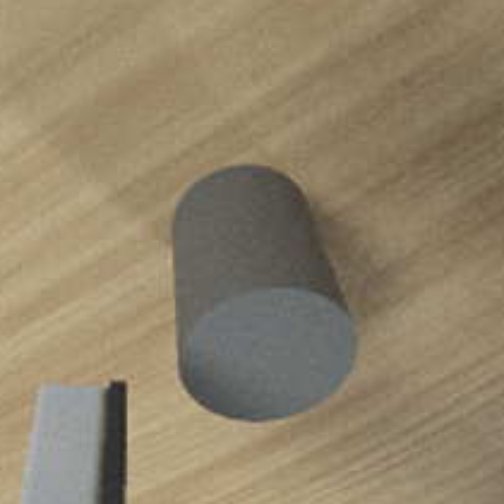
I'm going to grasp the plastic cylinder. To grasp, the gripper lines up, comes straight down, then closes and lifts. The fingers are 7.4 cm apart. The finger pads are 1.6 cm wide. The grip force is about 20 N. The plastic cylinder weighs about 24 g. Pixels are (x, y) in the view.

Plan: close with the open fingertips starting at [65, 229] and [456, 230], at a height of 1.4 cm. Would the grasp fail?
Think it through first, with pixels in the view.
Way in: clear.
The fingers overlap it by 2.5 cm from their tips.
Width at the pads: 2.8 cm
Once gripped, the pads press on it head-on.
Weight: about 24 g
Center of mass: [254, 285], 0.9 cm horizontally from the middle of where it's gripped
The pads can hold that.
Answer: No.
